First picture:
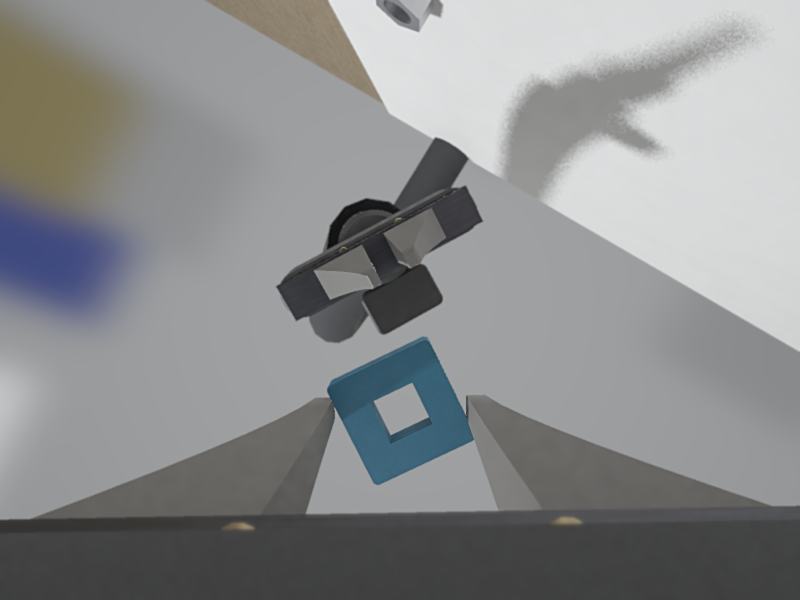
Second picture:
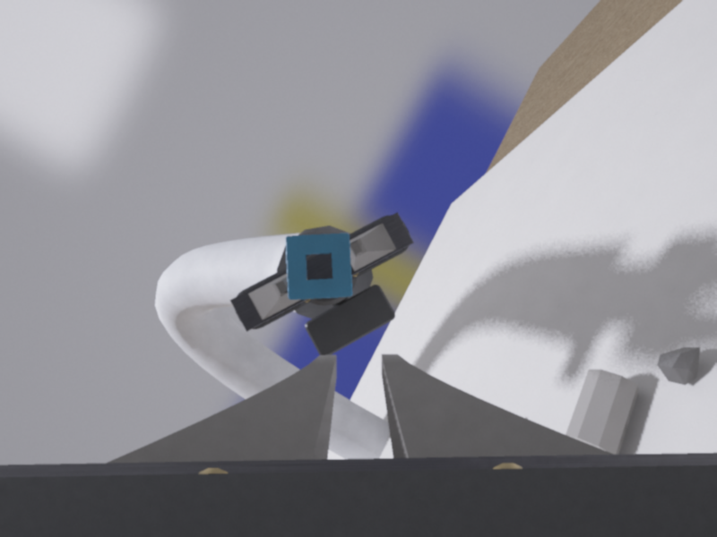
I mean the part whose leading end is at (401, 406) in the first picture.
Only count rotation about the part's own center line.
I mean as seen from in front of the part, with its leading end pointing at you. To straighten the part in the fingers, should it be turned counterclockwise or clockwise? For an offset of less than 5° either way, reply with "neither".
counterclockwise
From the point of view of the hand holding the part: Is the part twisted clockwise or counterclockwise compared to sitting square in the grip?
counterclockwise
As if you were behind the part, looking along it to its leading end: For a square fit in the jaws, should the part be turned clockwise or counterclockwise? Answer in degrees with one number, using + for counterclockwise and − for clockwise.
-25.0
